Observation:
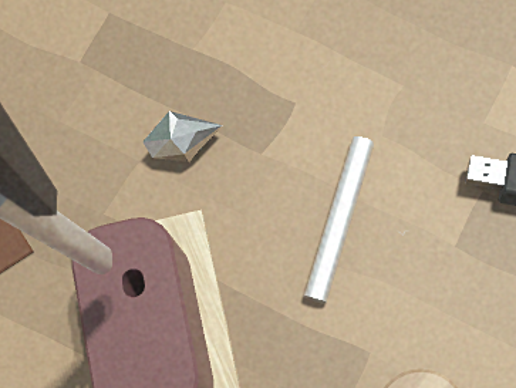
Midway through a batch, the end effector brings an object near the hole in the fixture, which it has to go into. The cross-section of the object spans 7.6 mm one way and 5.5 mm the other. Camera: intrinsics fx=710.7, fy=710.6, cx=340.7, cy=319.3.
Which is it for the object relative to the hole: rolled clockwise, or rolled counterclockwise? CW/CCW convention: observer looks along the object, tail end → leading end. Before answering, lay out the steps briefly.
Across its leading end, its midline runs from (101, 245) to (101, 274)
Matched to the hole, that would run from (98, 245) to (104, 273)
So it's rolled about 11° clockwise
So: clockwise
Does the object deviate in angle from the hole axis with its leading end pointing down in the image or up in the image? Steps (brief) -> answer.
Leading end at (101, 259)
50 mm back along its center line: (8, 200)
If it were straight, that would be at (7, 181)
The difference has a component of 18.6 px down in the image
At about 5.14 px/mm, that's 18.6 / 5.14 = 3.6 mm
Its tail end leans asin(3.6 / 50) = 4° that way, so its leading end points up in the image
So: up
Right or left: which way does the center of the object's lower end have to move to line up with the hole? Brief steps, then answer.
Leading end at (101, 259), hole at (133, 282)
Gap along the axis ≈ 23.5 mm
Pushed straight in, it lands at (130, 283)
Its miss has a component of 2.9 px left
Scale that way ≈ 3.48 px/mm
Offset = 2.9 / 3.48 = 0.8 mm
So: right
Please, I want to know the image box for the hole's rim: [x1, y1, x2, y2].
[121, 269, 144, 296]
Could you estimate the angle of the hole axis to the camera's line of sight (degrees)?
23
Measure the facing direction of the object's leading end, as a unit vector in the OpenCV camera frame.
[0.01, 0.13, 0.99]
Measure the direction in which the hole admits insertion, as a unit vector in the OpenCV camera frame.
[0.02, 0.21, 0.98]
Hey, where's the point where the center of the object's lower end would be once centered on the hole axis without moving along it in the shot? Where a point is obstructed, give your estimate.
(104, 259)
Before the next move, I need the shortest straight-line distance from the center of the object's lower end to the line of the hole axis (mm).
0.9
